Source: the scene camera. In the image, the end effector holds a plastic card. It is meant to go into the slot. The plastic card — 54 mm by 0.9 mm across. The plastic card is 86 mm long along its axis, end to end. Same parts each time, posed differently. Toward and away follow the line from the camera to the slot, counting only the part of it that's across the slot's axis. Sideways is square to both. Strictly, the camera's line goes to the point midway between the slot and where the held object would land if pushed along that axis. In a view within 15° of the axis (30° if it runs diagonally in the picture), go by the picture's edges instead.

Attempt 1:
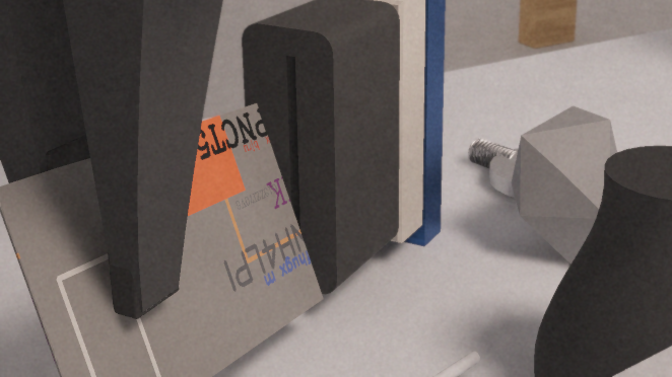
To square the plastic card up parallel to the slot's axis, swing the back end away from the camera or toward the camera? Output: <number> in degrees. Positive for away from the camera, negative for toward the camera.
4
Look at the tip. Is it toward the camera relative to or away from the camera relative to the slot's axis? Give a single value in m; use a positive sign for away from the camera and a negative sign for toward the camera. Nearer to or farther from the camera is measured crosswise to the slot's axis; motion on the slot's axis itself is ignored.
0.0060
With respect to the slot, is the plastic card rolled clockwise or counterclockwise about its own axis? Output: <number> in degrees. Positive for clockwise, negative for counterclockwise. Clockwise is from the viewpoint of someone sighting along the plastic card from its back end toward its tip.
-24
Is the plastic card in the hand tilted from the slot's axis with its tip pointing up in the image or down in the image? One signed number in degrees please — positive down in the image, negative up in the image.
5
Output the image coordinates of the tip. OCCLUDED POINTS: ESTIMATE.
[289, 201]
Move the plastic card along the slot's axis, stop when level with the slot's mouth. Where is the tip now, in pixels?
[297, 196]

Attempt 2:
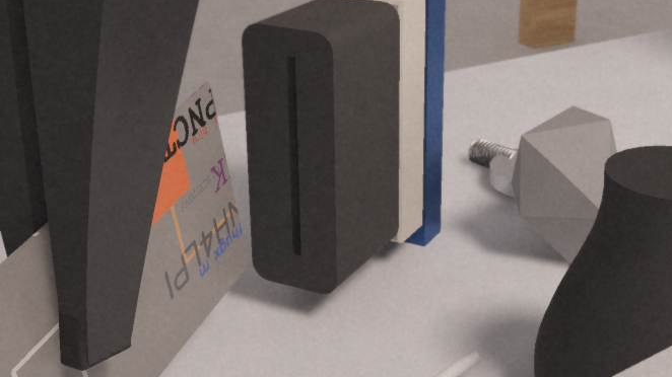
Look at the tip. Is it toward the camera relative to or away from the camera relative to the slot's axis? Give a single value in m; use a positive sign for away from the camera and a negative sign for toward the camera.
0.0084
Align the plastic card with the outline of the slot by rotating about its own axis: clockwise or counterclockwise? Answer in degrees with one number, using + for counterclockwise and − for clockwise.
-2
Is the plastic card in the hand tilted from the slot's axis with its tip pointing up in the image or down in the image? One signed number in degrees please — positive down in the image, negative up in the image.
-12
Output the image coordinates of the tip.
[229, 177]
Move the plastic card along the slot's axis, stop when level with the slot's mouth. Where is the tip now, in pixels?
[263, 157]

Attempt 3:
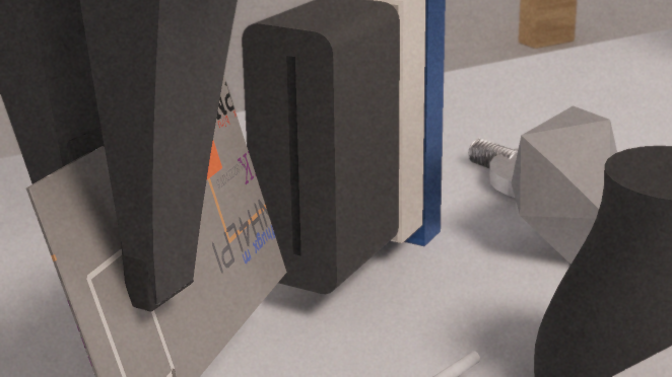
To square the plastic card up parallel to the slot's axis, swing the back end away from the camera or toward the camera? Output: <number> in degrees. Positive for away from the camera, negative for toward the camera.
13
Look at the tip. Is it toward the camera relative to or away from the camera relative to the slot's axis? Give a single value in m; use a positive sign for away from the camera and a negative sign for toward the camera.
0.0071
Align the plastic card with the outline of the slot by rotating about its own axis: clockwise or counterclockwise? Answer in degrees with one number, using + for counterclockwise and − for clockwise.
-17
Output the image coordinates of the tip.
[254, 176]
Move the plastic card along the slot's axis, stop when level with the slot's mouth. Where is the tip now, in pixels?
[272, 165]

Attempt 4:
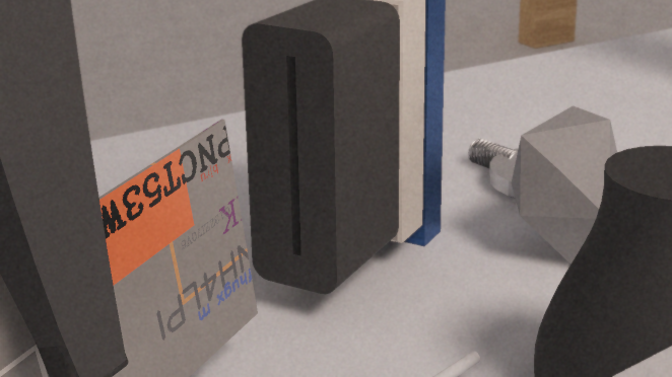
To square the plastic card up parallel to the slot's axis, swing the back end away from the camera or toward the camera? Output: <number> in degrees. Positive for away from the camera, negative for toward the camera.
-5
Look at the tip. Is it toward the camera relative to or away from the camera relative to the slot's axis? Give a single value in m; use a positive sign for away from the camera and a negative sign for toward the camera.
0.0048
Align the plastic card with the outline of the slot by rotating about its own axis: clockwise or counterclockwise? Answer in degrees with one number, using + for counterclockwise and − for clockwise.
-3
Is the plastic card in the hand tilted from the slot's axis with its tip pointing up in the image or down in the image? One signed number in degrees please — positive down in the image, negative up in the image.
-4
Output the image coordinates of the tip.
[241, 220]
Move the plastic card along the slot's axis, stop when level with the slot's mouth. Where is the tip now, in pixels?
[293, 185]
